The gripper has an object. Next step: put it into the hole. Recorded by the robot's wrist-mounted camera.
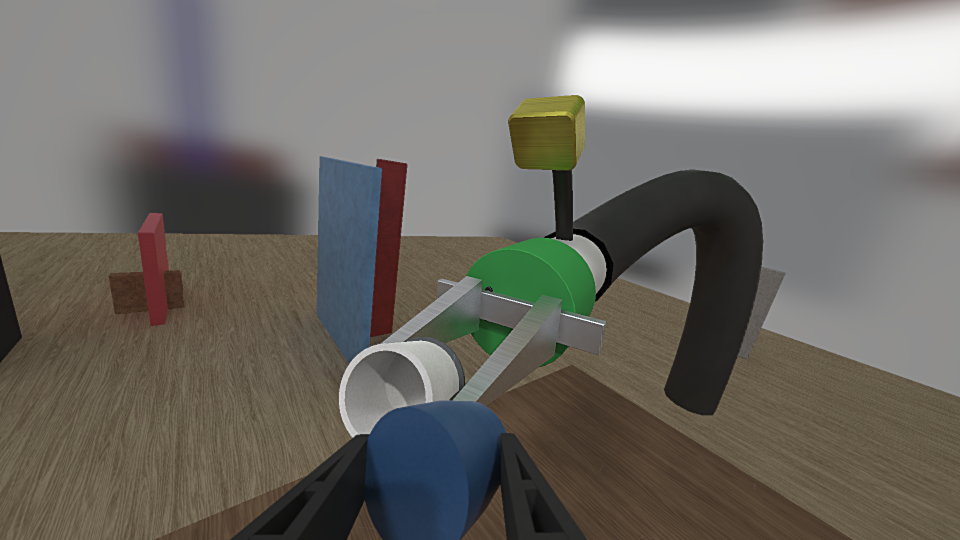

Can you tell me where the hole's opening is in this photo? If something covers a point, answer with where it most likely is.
(383, 396)
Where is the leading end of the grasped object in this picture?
(472, 445)
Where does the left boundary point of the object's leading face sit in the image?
(438, 438)
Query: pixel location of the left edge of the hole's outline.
(344, 394)
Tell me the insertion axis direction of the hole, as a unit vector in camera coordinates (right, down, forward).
[0.25, 0.17, 0.95]
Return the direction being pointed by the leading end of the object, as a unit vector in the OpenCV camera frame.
[0.51, 0.16, 0.85]
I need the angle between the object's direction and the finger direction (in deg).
32 degrees
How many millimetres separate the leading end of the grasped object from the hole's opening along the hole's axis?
3.3 mm
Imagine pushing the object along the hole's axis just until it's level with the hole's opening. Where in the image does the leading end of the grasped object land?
(475, 441)
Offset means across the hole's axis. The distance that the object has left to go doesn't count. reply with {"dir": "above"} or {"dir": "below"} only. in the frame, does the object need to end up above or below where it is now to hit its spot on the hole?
{"dir": "above"}
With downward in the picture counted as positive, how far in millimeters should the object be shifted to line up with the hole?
-10.6 mm
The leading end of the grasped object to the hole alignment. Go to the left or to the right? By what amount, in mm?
Left, 29.9 mm
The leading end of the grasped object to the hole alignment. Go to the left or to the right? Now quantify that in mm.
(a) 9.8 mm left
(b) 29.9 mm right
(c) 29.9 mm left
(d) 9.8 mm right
c
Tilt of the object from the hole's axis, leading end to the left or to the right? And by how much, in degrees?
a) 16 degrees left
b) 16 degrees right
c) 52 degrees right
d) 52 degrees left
b
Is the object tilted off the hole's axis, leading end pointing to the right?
Yes
